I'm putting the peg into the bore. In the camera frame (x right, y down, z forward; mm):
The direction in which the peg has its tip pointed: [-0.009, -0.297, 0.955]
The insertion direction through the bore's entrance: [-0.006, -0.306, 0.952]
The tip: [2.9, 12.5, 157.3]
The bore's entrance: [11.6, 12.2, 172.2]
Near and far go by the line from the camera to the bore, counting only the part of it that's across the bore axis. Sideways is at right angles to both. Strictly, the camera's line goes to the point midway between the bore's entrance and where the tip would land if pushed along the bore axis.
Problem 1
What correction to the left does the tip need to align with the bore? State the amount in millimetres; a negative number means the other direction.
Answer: -8.2
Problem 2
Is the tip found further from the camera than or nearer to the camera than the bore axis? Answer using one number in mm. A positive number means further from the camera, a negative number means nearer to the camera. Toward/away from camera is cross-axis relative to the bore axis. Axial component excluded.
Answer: -5.5
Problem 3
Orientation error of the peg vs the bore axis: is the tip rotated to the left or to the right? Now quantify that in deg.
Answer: 0.2 deg left
